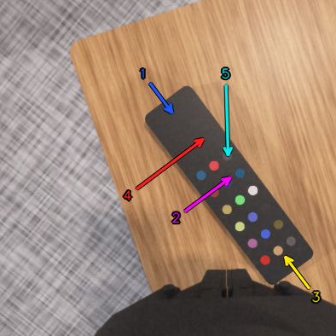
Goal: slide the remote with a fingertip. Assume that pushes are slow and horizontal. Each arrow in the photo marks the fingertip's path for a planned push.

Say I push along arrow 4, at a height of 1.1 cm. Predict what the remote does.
It slides, and turns clockwise by about 25° (seen from above).

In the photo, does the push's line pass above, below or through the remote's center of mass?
Above it

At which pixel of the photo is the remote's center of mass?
(230, 185)

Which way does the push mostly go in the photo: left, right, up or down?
right

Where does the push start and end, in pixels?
From (137, 188) to (202, 139)
